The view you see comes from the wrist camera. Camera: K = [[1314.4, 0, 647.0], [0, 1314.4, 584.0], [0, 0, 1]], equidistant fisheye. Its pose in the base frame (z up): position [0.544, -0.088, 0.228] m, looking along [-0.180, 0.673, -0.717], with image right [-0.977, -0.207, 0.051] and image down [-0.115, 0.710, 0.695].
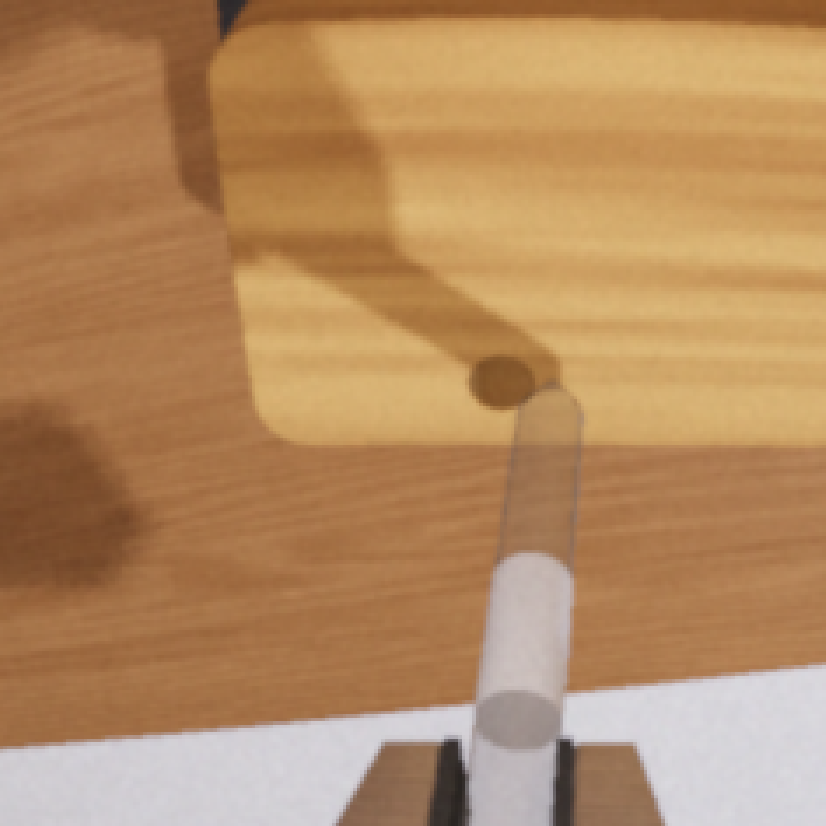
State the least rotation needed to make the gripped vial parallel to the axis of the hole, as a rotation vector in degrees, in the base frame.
[-3, -4, 0]
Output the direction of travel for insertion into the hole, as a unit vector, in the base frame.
[0.00, 0.00, -1.00]
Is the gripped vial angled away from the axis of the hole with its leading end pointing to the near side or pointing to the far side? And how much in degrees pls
far side, 4°
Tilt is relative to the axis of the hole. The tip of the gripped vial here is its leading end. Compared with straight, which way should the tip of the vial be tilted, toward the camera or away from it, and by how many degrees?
Toward the camera, 4°
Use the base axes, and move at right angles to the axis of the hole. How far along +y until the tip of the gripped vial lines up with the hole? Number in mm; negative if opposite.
1.1
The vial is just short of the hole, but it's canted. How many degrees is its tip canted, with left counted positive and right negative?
-3°
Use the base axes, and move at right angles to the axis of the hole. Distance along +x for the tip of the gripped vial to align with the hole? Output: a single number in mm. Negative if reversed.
8.2
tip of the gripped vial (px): (554, 385)
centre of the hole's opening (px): (501, 383)
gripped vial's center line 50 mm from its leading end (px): (531, 591)
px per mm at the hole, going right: 6.4
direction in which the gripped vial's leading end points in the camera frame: [0.00, -0.64, 0.77]
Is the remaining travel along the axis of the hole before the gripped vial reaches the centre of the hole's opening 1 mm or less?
yes
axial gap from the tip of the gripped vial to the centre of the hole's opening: 0.3 mm
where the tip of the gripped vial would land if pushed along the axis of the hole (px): (554, 384)
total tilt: 5°
